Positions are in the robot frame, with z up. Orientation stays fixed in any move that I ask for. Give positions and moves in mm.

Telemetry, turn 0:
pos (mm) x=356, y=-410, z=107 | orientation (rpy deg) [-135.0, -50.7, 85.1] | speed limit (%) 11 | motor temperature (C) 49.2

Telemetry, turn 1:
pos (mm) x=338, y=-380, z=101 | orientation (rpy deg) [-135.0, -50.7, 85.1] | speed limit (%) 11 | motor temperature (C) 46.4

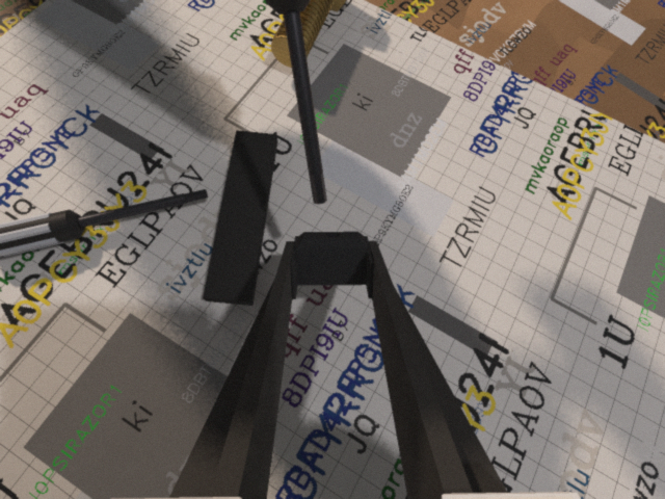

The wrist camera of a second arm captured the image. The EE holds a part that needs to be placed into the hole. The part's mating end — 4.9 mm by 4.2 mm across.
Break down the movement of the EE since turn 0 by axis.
x=-18, y=30, z=-6
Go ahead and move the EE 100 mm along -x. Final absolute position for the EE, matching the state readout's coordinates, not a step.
x=238, y=-380, z=101
